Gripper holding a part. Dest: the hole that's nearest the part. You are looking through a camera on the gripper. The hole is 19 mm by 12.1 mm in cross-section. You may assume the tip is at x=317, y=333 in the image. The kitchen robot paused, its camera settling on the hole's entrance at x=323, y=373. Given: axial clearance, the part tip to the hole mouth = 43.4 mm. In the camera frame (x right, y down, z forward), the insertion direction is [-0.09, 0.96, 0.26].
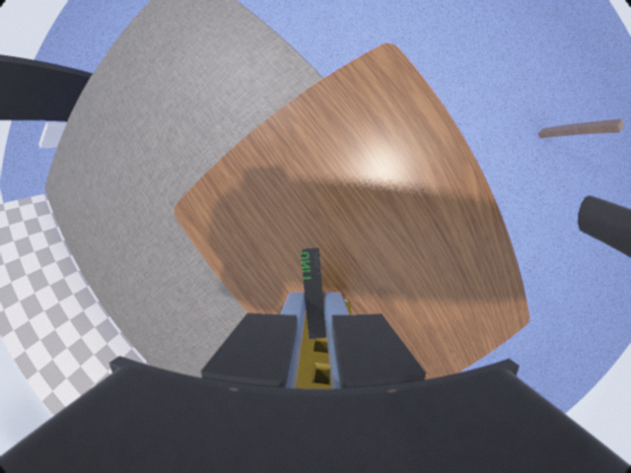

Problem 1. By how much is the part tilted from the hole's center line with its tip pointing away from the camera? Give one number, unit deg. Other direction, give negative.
-12
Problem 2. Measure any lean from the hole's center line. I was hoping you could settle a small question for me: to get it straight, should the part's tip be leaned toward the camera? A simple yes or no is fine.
No
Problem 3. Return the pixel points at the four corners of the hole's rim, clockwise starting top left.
x=316, y=364, x=331, y=366, x=330, y=383, x=313, y=381
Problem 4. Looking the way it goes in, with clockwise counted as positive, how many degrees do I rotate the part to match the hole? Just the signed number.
+6
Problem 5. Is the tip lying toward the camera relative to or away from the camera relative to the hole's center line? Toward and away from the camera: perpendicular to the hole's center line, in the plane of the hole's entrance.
toward
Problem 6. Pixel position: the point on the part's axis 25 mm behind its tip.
x=314, y=297
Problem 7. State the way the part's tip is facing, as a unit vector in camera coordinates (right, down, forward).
[0.08, 1.00, 0.04]
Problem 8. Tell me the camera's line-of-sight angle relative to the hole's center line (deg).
43
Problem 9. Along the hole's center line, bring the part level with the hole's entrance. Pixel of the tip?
x=312, y=376
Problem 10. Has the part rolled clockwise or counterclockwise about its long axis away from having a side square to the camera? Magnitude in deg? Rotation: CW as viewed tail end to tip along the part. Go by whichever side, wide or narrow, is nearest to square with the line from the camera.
2° clockwise
